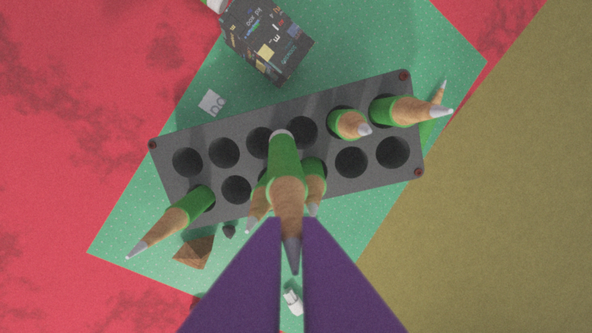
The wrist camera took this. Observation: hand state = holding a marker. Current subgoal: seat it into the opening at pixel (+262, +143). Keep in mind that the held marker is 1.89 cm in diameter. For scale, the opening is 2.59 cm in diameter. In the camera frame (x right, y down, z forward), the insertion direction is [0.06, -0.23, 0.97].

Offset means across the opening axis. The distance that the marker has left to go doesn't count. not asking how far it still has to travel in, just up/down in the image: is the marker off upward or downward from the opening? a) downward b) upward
b
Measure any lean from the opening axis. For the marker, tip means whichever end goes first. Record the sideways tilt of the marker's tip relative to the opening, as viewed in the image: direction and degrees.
Left, 8°
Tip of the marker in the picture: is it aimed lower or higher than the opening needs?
higher
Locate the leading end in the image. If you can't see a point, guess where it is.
(281, 141)
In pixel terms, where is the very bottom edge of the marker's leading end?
(281, 151)
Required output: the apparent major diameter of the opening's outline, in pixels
33 px
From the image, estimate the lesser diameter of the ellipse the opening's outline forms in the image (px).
32 px
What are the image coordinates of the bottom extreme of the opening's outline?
(262, 159)
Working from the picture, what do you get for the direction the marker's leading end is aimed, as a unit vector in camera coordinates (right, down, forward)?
[-0.09, -0.39, 0.92]
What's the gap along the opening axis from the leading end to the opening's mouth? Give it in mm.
Can't tell exactly from nearly end-on: probably 0 to 8 mm. A side view would settle it.
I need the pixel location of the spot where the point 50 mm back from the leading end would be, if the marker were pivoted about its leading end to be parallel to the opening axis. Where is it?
(271, 152)
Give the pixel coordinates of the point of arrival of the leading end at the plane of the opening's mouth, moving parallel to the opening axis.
(282, 140)
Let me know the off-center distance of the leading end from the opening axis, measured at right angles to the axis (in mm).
16.5 mm
